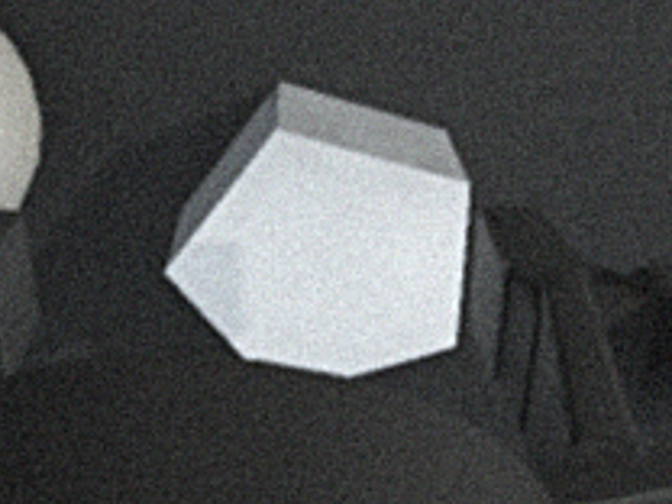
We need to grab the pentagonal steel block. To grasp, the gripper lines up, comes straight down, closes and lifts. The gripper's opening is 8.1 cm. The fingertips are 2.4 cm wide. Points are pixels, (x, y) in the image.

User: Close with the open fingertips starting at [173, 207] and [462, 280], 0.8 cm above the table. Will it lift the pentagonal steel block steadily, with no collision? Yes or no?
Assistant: Yes
